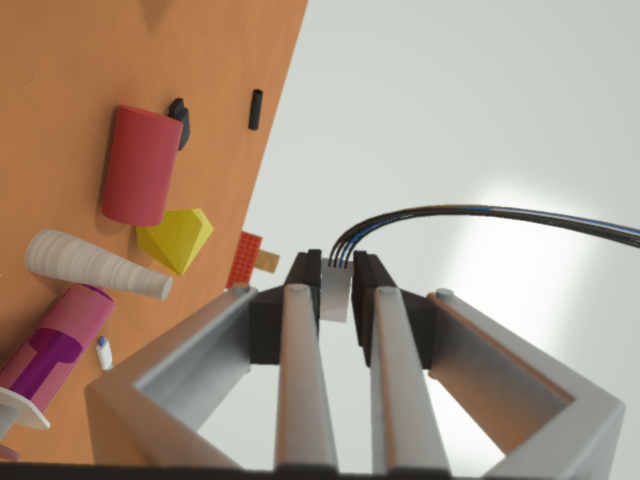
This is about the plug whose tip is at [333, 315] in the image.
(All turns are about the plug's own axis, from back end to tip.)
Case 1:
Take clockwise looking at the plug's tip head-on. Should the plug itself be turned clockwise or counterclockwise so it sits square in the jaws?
clockwise

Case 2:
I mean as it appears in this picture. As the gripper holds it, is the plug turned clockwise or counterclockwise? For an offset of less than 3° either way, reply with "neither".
clockwise

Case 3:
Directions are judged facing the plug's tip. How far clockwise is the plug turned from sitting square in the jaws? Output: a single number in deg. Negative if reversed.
-7
